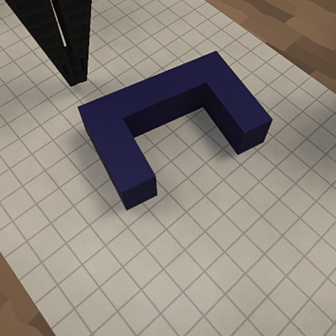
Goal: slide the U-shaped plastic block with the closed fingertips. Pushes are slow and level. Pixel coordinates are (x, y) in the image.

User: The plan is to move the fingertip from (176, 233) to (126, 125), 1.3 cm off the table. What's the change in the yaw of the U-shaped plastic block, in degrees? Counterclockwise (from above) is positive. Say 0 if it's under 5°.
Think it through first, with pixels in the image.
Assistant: In the image, it goes mostly up.
The center of mass is at (169, 117).
The push's line passes left of the center of mass.
Pushing up, left of the center of mass, turns it clockwise.
Answer: -35
